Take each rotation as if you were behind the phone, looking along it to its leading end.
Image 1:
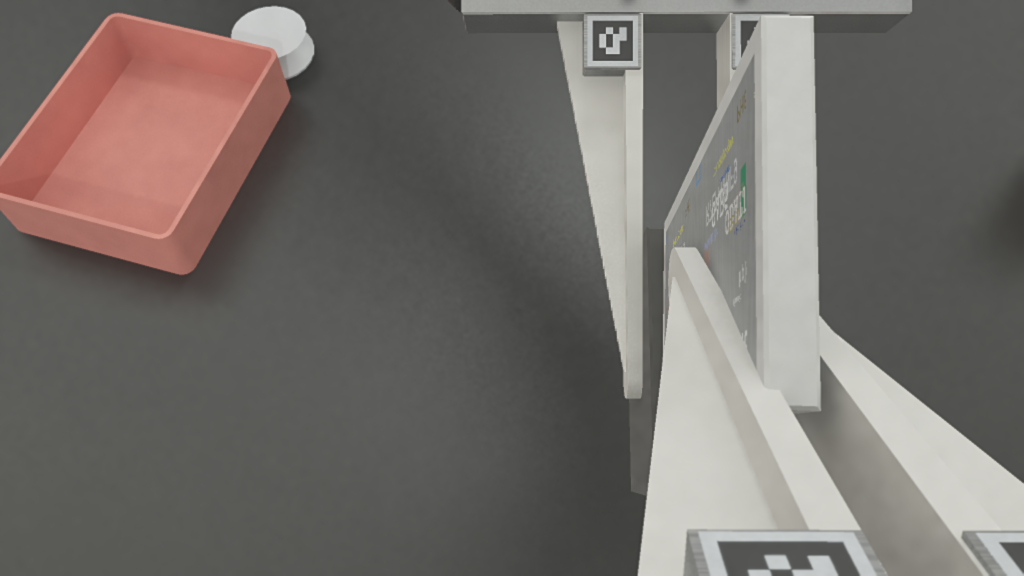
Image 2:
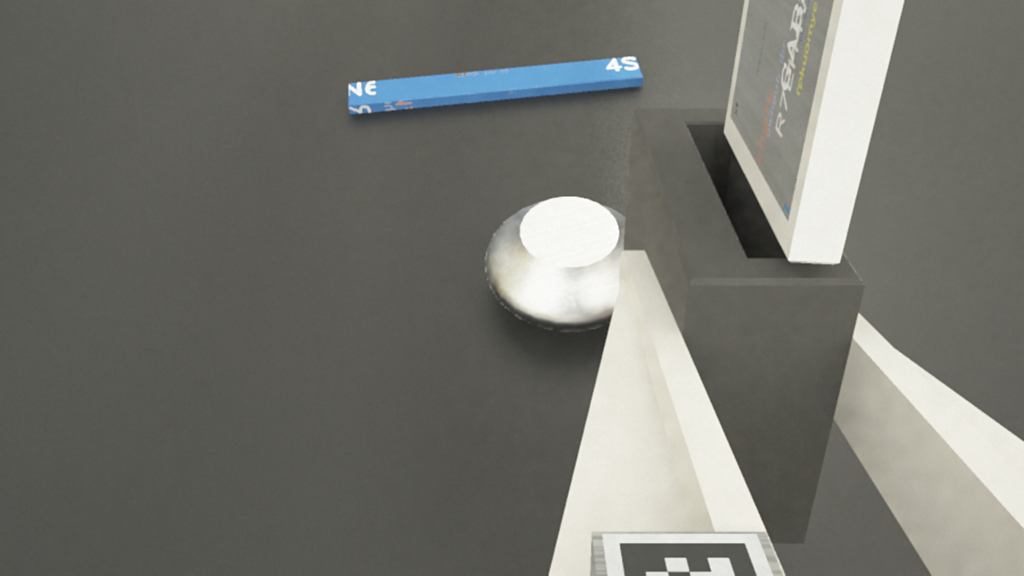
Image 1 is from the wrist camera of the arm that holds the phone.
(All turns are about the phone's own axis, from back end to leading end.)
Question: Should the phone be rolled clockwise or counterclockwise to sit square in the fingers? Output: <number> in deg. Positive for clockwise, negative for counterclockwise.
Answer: -2
